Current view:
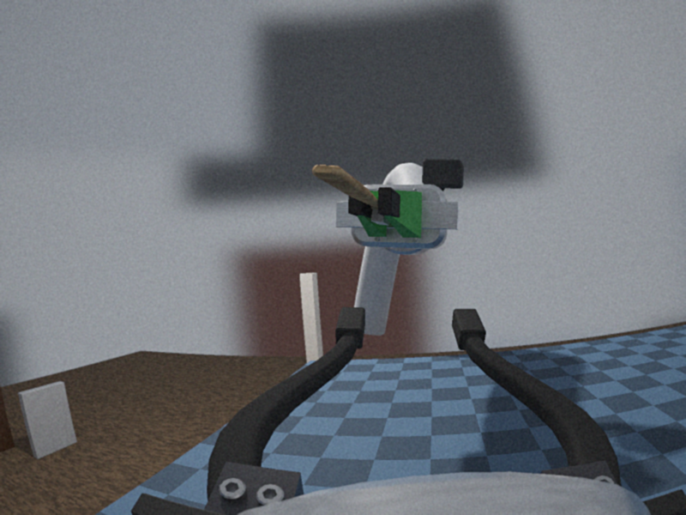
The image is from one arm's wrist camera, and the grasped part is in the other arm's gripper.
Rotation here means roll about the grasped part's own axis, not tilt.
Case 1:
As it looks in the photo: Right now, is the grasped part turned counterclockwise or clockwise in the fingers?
clockwise
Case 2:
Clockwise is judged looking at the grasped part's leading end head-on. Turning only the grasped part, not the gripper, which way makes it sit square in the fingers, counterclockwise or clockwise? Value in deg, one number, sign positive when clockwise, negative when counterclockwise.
-6
